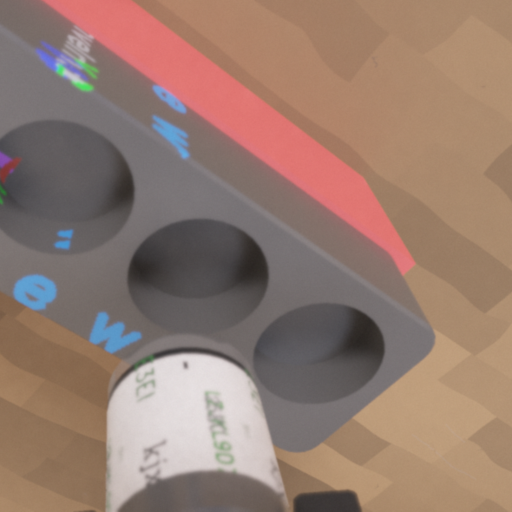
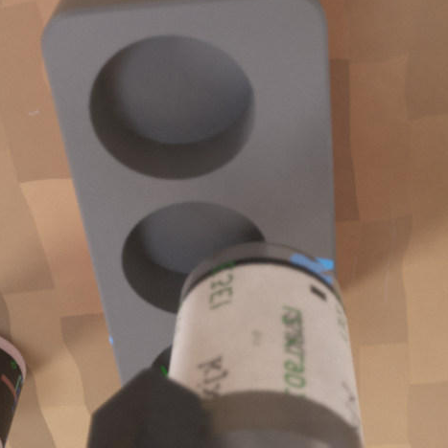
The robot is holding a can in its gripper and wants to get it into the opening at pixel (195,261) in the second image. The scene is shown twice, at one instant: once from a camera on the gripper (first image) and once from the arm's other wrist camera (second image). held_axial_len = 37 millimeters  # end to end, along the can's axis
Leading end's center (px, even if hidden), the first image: (180, 383)
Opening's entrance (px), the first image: (198, 279)
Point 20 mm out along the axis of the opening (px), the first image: (204, 351)
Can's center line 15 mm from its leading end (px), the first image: (189, 451)
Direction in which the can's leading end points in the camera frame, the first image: [-0.09, -0.43, 0.90]
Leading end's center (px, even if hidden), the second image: (261, 299)
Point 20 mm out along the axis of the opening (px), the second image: (193, 347)
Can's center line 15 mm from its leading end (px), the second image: (261, 372)
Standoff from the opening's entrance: 15 mm
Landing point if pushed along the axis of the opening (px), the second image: (256, 238)
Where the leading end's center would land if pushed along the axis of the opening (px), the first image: (178, 327)
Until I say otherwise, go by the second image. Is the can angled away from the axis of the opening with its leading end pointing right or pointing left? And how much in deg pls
Right, 3°
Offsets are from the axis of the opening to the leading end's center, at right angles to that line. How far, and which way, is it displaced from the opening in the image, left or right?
11 mm right
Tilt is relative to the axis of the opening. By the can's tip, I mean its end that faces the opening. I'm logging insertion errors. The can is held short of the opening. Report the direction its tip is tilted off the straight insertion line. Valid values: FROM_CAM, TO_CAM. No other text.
FROM_CAM
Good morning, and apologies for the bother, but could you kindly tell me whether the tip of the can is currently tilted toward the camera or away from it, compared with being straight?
Away
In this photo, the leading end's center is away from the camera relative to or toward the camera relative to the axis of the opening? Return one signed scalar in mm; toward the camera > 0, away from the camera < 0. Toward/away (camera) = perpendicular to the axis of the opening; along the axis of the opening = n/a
5
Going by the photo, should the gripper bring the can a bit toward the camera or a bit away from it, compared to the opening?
A bit away from the camera, 5 mm.
